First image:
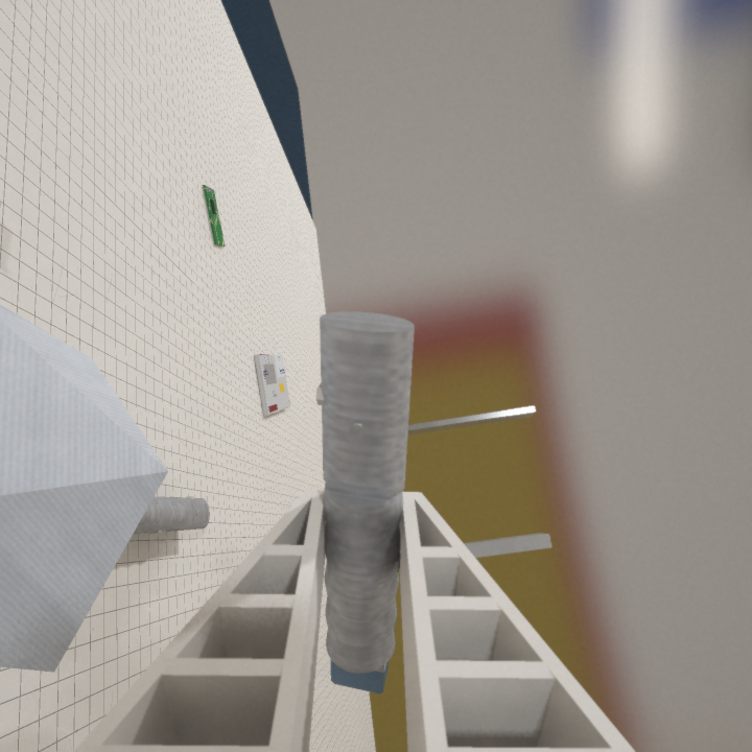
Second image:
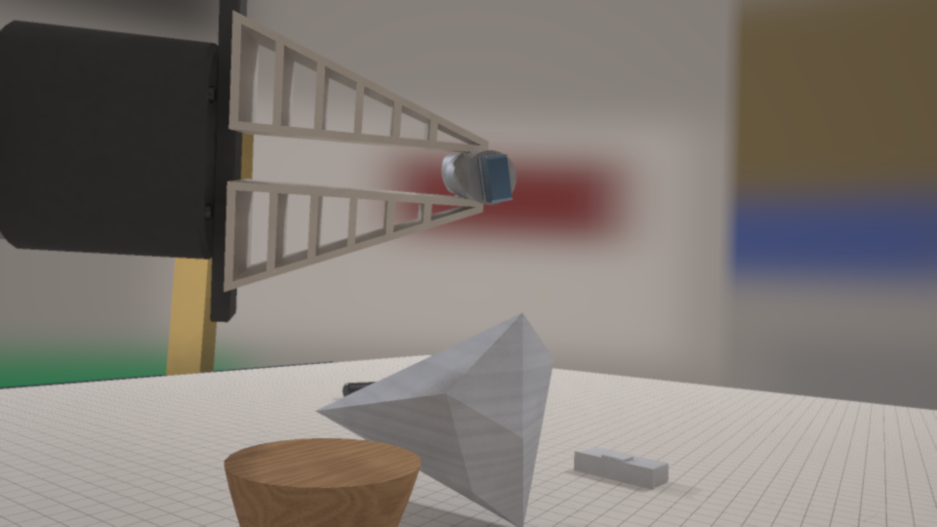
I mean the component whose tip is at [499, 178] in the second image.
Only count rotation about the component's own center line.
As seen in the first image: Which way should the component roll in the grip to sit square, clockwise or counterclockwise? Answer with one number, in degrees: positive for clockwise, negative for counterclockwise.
-13
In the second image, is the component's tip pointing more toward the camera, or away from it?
toward
